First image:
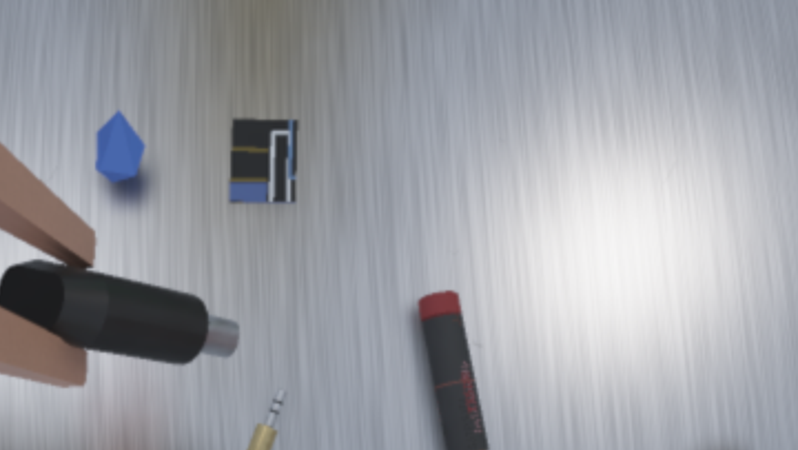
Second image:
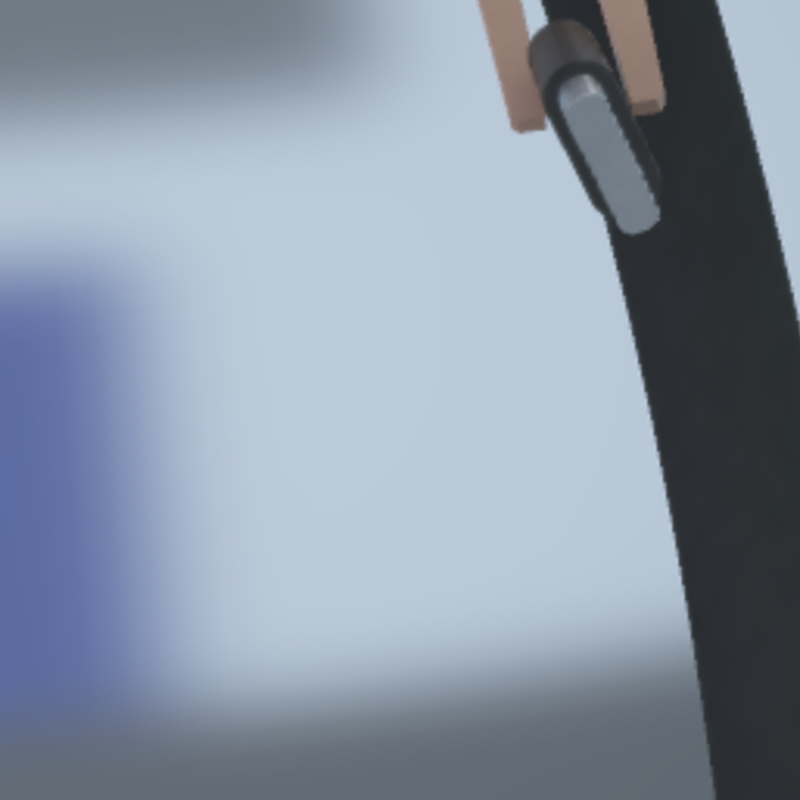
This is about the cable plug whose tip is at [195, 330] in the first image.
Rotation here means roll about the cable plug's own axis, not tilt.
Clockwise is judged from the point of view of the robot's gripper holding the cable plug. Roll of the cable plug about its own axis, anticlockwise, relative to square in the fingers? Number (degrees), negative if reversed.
-17.7
